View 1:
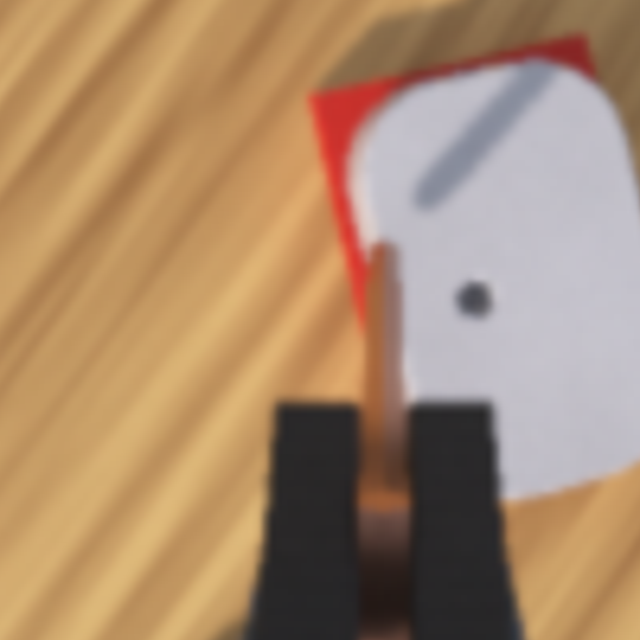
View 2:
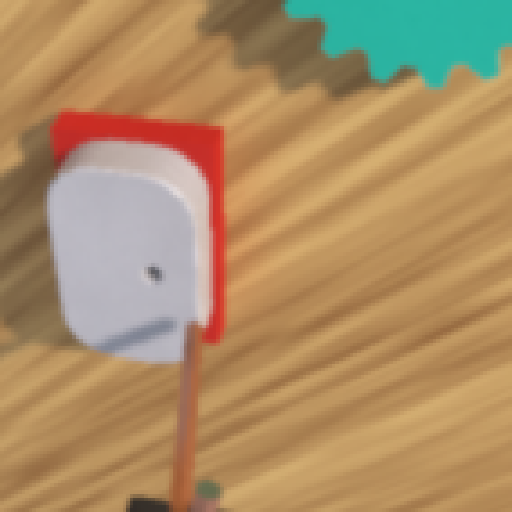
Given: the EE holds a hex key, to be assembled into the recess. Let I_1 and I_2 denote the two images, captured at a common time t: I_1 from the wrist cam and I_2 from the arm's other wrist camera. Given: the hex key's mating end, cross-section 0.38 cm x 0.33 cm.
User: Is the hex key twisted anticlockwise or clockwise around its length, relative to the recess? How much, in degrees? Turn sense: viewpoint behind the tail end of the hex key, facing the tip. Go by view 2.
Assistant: Hard to tell from this view: somewhere between 47° clockwise and 4° clockwise. A closer look or another angle would help.

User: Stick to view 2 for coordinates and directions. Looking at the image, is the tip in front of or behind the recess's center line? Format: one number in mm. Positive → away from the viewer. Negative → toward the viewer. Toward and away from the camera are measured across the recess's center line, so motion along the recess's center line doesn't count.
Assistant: +4.3

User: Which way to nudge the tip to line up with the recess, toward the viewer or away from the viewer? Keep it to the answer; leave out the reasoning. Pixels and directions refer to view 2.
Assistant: toward

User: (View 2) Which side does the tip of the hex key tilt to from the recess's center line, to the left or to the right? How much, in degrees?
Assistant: 9° left

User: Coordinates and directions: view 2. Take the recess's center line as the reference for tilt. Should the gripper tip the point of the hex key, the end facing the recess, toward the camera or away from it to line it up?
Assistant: Toward the camera

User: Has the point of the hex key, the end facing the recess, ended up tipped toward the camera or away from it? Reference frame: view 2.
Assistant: Away from it
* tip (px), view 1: (384, 254)
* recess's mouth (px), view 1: (476, 298)
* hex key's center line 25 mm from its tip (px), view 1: (384, 327)
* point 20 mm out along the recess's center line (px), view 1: (523, 315)
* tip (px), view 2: (193, 327)
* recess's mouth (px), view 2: (152, 275)
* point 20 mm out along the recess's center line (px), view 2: (120, 348)
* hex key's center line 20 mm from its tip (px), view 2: (188, 392)
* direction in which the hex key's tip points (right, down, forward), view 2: [0.09, -0.62, 0.78]
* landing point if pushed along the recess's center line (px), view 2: (199, 312)
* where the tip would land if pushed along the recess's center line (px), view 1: (376, 251)
